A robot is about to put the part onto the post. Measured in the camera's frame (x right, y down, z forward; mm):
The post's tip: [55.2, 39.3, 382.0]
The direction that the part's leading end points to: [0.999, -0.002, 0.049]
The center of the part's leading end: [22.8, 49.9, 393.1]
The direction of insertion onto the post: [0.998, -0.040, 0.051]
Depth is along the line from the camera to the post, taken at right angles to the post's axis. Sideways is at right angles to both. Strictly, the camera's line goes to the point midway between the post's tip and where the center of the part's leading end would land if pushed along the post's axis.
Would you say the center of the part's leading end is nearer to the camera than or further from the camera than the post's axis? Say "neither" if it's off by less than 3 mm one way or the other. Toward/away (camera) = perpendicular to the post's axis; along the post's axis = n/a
further

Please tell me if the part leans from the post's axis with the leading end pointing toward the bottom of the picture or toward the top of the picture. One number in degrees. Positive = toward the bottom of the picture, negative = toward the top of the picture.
2

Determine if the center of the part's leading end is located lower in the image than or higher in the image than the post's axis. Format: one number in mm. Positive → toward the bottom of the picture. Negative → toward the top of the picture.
7.7
